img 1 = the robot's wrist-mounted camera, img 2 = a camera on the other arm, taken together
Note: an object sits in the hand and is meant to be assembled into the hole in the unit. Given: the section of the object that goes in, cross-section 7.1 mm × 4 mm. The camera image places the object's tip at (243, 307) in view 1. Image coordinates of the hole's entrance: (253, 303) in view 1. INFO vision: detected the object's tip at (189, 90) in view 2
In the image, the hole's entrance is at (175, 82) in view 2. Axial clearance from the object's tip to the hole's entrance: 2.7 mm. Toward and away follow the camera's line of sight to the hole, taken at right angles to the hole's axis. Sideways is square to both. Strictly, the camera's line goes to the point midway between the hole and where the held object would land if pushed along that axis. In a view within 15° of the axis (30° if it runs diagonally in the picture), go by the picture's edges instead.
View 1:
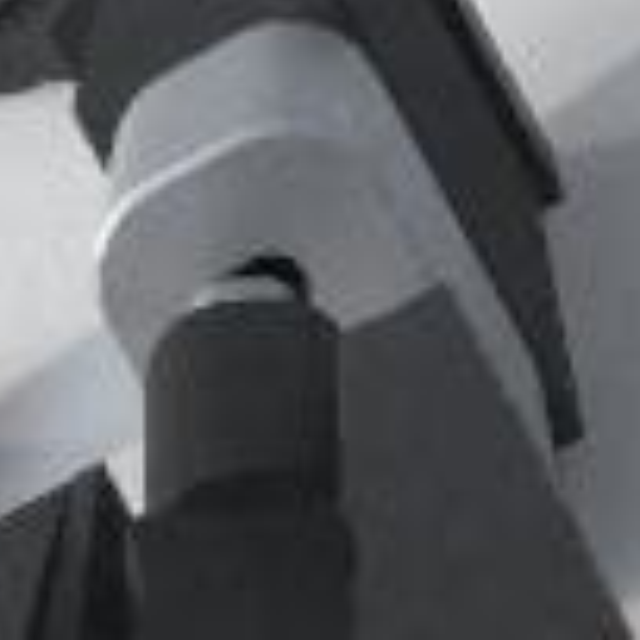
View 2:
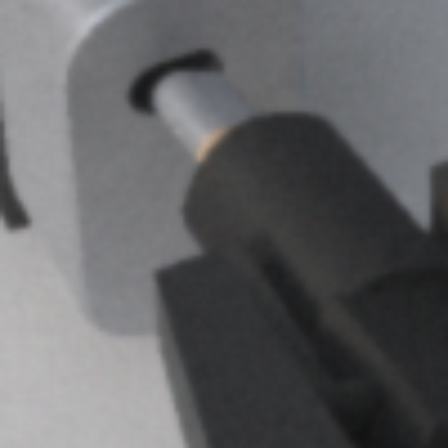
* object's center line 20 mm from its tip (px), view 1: (258, 476)
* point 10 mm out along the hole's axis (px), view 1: (248, 387)
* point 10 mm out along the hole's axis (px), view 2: (226, 160)
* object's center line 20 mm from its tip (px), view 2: (316, 246)
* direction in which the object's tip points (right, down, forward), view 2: [-0.49, -0.49, 0.72]
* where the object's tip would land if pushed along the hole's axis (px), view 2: (175, 70)
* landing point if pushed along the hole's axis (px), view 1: (245, 286)

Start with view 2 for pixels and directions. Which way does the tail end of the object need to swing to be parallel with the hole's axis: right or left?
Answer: left

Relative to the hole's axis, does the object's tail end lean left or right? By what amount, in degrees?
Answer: 5° right

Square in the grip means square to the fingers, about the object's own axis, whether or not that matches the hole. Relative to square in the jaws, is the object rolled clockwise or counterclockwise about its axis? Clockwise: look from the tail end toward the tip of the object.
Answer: clockwise

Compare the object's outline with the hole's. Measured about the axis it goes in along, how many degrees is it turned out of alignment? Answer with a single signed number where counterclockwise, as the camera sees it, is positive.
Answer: -26 degrees

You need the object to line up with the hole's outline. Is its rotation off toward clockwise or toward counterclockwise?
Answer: It's off toward clockwise.

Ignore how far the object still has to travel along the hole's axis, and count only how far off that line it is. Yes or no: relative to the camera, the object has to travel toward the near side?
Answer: No

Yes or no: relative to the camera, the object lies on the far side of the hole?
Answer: No

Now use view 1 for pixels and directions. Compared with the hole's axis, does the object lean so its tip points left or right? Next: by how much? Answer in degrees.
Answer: 4° left
